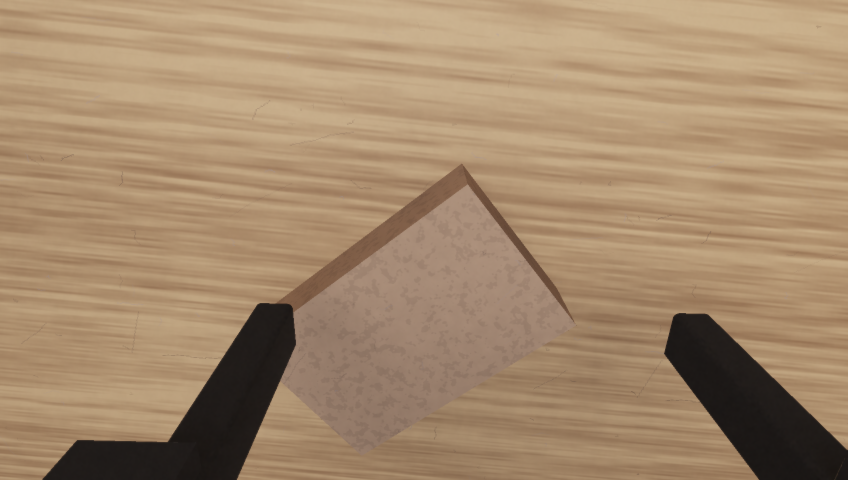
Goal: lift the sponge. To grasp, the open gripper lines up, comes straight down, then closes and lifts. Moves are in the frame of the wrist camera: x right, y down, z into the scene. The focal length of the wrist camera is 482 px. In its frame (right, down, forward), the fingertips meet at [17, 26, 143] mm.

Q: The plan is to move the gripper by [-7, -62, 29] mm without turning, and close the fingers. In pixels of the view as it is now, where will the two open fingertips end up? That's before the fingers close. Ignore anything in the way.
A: [298, 135] and [605, 143]

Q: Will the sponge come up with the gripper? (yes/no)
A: no
